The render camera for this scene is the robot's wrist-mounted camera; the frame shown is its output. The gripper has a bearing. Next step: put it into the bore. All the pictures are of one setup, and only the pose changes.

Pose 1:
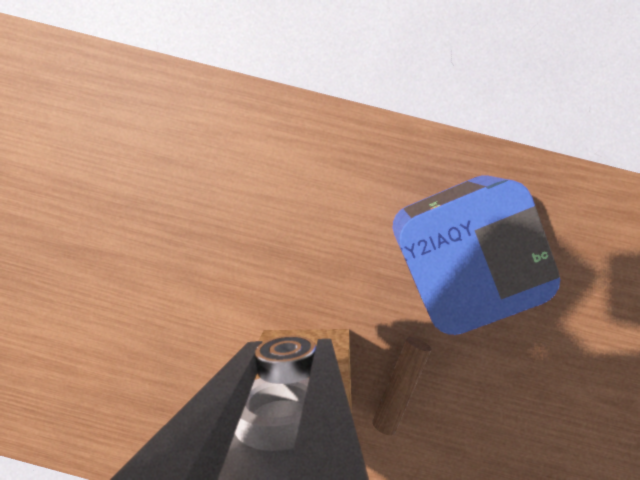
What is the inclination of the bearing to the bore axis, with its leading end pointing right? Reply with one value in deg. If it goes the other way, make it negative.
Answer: 2

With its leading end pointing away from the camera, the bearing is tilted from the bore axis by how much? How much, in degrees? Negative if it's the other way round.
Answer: 0

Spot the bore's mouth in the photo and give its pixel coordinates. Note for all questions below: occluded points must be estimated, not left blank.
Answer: (278, 397)

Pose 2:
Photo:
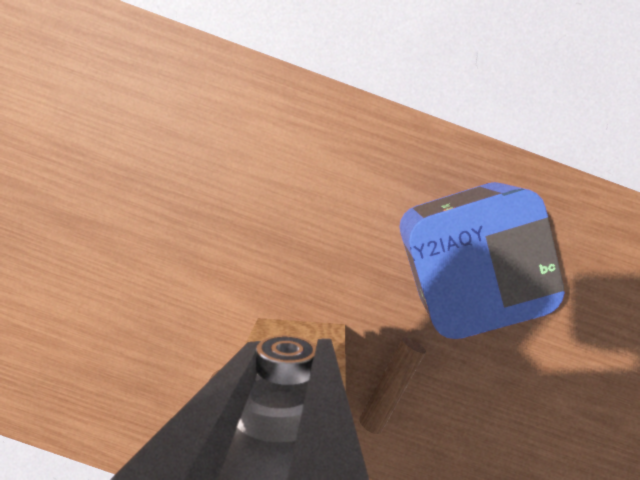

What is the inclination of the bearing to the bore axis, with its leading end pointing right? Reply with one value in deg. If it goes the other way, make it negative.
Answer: -2

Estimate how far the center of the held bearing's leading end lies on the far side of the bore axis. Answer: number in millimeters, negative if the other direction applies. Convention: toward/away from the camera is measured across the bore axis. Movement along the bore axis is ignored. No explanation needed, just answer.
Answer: 3.3

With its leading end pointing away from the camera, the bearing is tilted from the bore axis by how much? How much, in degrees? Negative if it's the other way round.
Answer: 0

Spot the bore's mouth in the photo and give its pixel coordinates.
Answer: (280, 388)

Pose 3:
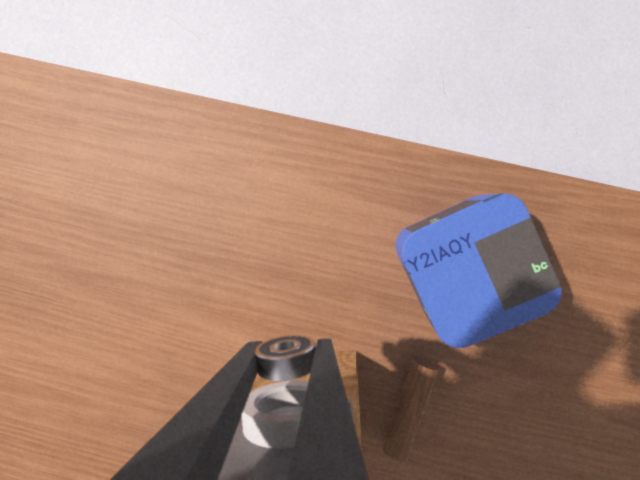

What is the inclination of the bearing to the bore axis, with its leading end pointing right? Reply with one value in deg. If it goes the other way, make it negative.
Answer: 3

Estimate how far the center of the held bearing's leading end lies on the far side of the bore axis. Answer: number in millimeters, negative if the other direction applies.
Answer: -2.3

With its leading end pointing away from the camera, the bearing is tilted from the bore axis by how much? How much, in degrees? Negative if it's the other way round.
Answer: 3

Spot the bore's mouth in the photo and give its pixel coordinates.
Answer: (287, 399)

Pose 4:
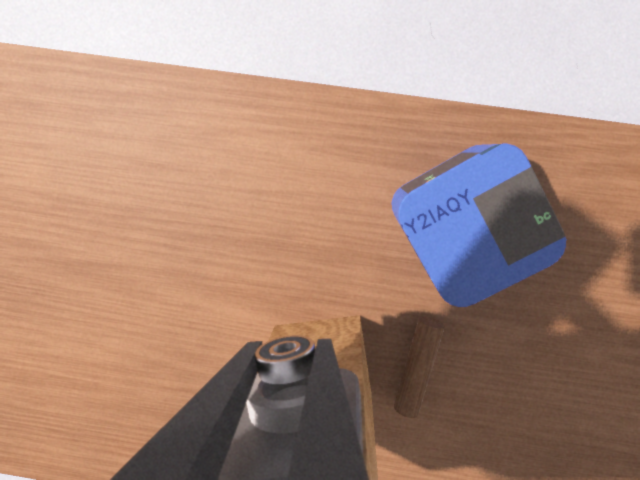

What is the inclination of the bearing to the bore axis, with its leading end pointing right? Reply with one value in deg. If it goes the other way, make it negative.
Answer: 0

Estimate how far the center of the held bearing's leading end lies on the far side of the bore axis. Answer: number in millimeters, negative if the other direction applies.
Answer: 0.1

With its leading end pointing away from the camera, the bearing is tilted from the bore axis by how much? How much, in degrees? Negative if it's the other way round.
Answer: 0

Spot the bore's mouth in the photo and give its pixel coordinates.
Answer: (291, 381)

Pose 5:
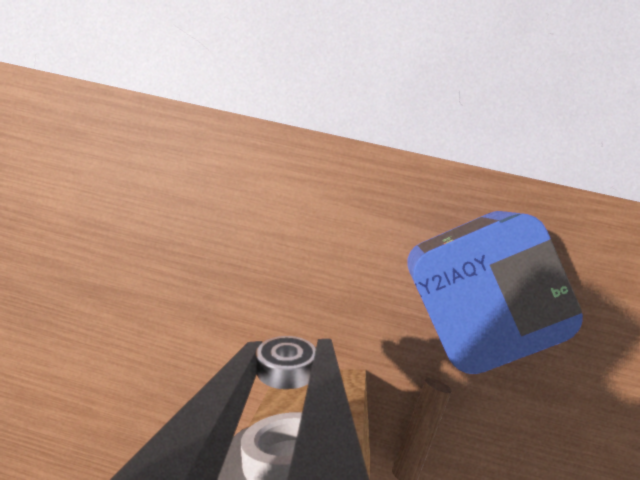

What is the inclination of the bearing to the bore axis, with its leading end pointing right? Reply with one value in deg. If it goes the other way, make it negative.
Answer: -5

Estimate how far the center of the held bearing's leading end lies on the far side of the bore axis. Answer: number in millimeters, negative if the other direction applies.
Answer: 4.8

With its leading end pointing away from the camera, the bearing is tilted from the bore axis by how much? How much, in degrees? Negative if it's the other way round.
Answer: 13

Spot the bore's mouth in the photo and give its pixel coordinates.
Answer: (288, 435)

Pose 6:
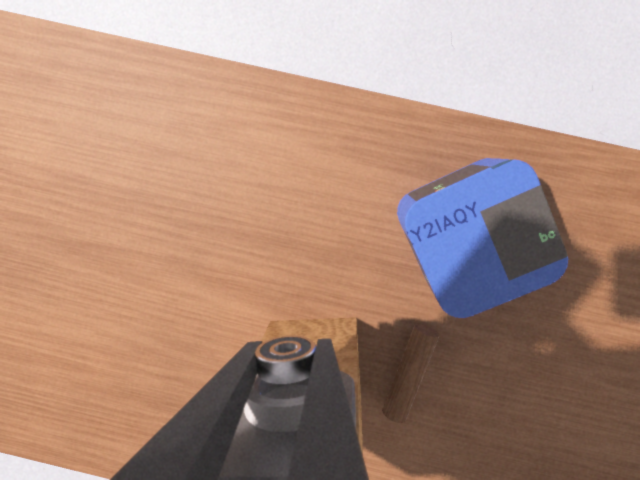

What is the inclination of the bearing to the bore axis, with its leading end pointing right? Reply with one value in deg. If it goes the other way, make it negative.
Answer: 0

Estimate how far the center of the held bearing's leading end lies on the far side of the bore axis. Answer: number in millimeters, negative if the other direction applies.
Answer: 0.0

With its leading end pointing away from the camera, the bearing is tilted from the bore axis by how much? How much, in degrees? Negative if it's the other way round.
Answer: 0

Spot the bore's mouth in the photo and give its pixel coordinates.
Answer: (288, 380)

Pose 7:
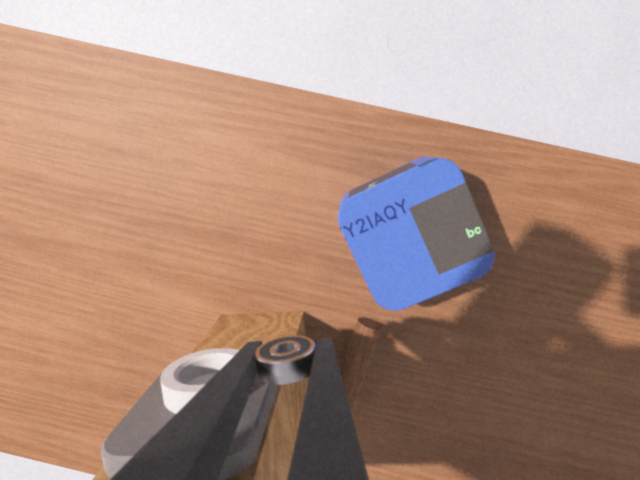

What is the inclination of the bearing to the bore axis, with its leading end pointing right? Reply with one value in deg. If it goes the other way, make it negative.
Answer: 3

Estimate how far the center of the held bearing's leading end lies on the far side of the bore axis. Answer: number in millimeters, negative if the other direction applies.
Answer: -13.3

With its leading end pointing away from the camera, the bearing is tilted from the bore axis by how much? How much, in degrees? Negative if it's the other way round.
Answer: -1

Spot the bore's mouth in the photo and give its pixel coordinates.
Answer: (206, 368)

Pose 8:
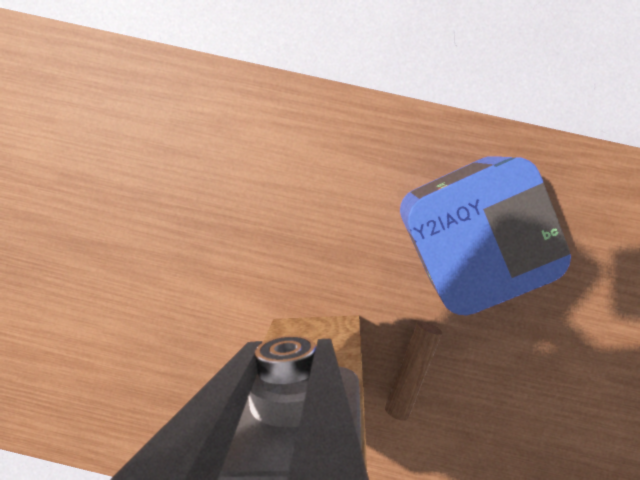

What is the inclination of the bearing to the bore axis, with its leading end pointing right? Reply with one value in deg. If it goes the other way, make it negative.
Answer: 0

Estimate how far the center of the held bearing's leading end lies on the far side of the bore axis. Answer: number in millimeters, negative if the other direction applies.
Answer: -0.8

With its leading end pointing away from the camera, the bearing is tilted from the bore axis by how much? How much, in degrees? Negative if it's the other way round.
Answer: 0

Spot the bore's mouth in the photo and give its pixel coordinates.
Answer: (293, 376)
